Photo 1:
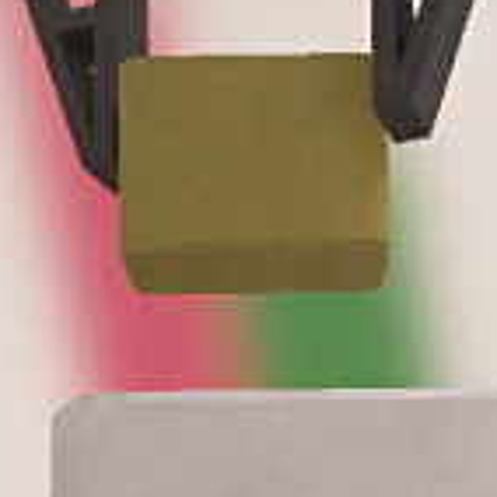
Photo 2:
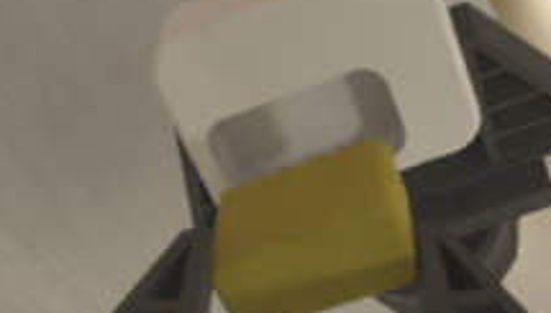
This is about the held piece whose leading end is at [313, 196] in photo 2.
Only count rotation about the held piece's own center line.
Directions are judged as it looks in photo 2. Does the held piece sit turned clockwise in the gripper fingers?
No
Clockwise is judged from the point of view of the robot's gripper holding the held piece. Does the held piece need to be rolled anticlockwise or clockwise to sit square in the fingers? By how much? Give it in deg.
Clockwise, 20°
